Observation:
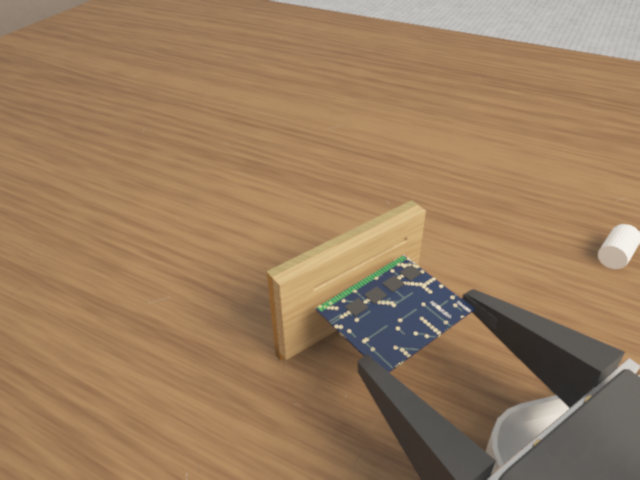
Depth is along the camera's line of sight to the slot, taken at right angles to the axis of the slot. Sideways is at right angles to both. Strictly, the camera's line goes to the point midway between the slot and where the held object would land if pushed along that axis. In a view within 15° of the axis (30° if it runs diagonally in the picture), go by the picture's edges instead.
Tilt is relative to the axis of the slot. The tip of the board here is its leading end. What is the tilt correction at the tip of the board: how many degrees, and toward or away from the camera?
3° away from the camera
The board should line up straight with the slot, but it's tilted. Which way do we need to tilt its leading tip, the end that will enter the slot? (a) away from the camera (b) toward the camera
a
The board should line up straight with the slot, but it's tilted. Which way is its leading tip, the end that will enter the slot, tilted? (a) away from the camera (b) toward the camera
b
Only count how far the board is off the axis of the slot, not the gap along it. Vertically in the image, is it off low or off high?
Low
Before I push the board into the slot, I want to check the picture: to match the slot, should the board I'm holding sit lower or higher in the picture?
higher
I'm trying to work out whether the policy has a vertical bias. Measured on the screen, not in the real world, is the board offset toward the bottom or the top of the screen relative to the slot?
Bottom
